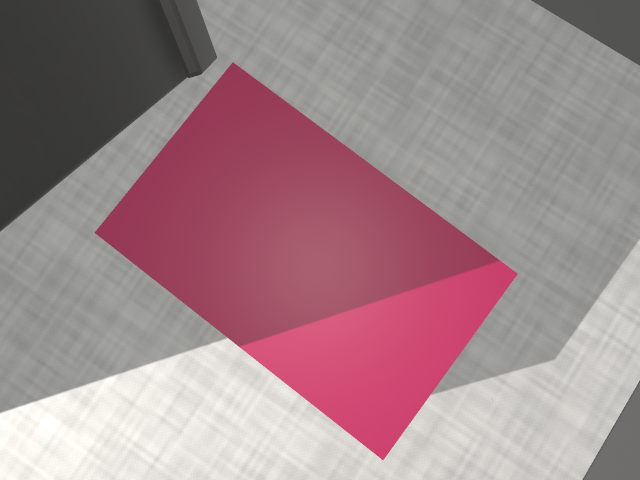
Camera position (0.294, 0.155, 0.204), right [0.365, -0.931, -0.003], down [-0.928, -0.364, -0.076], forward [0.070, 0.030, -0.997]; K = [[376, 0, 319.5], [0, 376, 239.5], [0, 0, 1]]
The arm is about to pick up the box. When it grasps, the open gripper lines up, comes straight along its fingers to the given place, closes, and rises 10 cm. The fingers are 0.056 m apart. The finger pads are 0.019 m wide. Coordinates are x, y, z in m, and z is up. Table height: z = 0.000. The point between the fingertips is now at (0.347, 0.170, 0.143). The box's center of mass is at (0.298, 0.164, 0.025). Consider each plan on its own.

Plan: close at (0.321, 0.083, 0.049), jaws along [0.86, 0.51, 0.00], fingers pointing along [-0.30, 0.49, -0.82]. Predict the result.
It slips out of the fingers as they lift.

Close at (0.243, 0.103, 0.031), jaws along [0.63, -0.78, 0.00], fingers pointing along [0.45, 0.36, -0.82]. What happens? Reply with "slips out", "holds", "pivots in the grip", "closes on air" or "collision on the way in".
slips out

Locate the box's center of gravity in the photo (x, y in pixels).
(307, 255)
